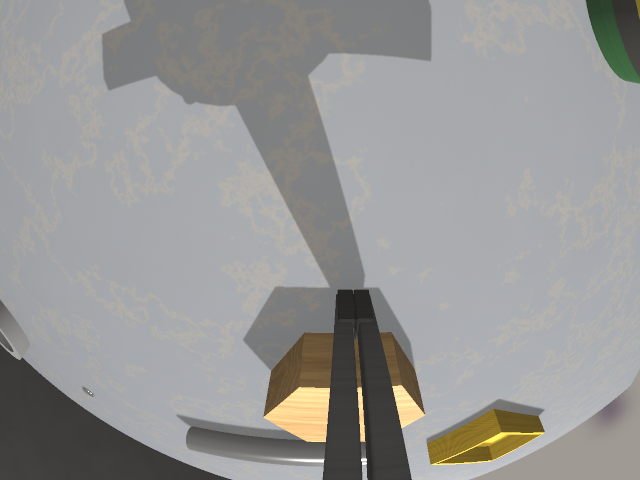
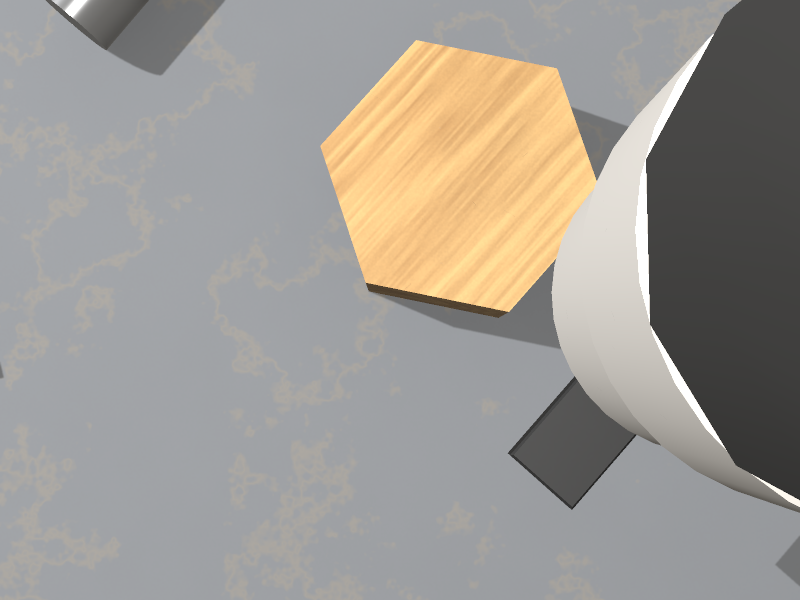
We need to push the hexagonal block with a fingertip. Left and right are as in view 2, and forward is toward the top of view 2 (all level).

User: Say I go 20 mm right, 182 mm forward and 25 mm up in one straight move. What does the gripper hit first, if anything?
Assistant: Nothing
